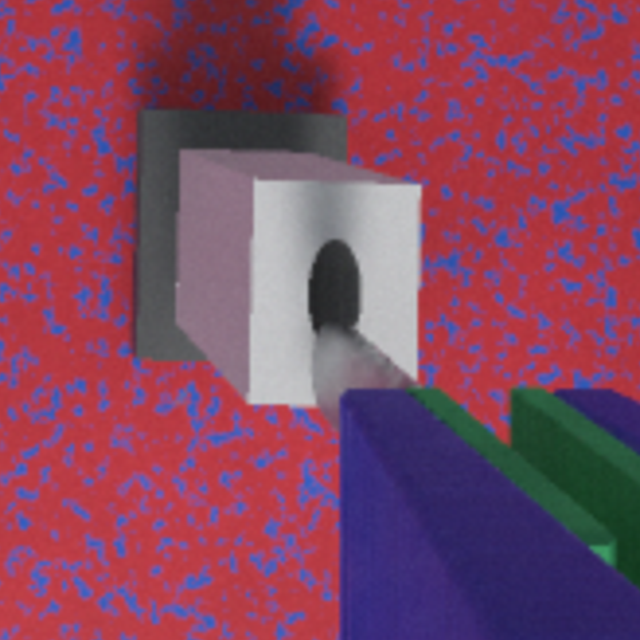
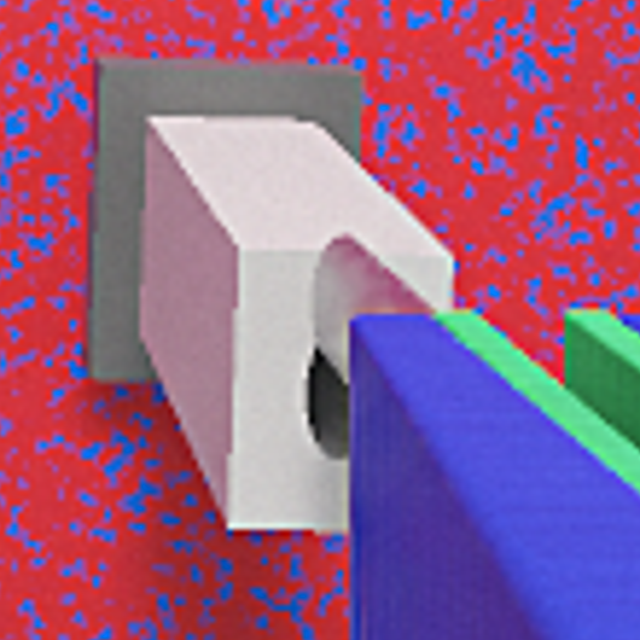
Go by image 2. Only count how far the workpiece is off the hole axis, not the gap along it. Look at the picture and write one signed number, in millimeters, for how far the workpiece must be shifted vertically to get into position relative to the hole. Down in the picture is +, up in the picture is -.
+6.5 mm

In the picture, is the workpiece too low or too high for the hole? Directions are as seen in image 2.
It's too high in the picture.

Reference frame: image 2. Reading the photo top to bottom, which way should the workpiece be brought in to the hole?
Toward the bottom
